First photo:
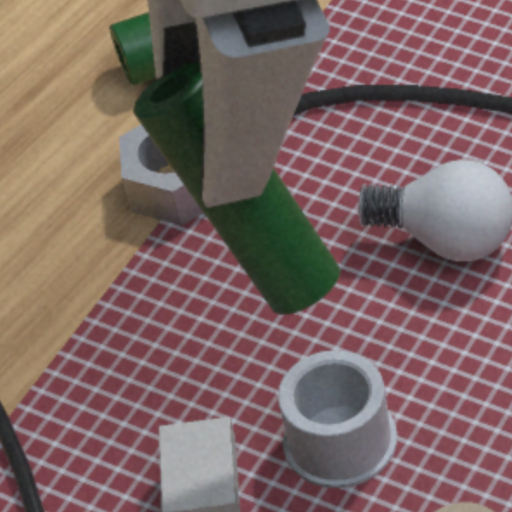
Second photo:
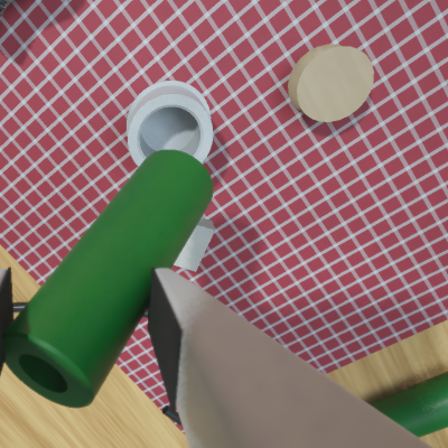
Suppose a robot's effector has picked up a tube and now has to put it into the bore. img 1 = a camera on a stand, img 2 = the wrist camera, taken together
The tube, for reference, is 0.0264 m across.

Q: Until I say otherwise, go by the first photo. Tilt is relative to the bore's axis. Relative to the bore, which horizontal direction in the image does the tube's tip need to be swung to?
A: Left

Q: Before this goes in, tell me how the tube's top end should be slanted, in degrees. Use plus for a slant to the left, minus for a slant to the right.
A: -21°

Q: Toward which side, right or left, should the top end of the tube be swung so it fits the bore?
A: right

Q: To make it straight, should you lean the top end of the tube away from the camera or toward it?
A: toward

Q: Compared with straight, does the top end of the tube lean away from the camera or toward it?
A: away

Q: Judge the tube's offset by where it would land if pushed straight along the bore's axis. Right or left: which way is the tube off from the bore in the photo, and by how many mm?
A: Left, 2 mm
